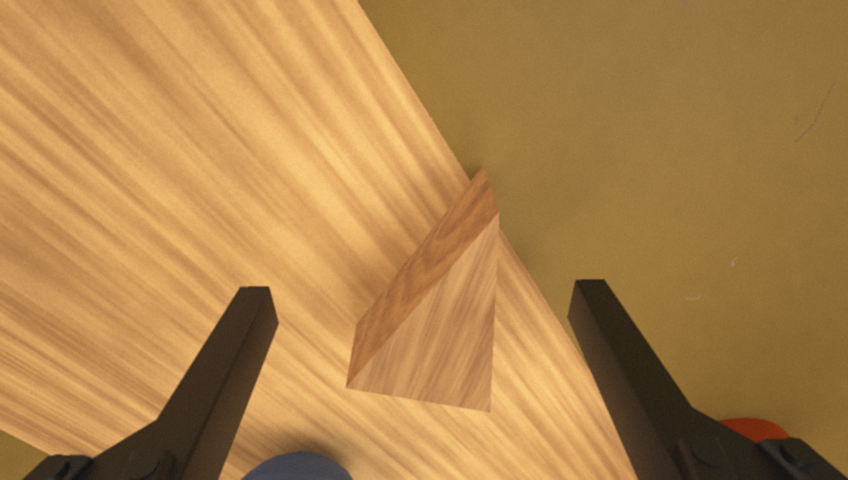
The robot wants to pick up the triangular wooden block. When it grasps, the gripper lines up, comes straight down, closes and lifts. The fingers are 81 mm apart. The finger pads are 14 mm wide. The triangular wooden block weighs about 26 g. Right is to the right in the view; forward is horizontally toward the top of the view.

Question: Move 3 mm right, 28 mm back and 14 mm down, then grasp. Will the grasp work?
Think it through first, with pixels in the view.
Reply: Open fingertips: (311, 343) and (553, 338)
Their height above the table: 9 mm
Way in: clear.
The fingers overlap it by 18 mm from their tips.
Width at the pads: 43 mm
Once gripped, the pads press on it head-on.
Weight: about 26 g
Center of mass: (438, 316), 17 mm horizontally from the middle of where it's gripped
The pads can hold that.
Answer: Yes
